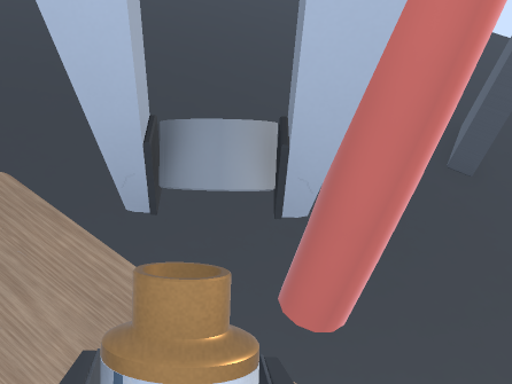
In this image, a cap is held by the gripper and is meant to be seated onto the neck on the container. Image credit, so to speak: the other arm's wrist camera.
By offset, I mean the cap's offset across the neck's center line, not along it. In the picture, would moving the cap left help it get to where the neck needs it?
Yes
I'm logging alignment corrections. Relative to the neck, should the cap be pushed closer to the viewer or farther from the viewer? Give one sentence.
It should be pushed closer to the viewer.
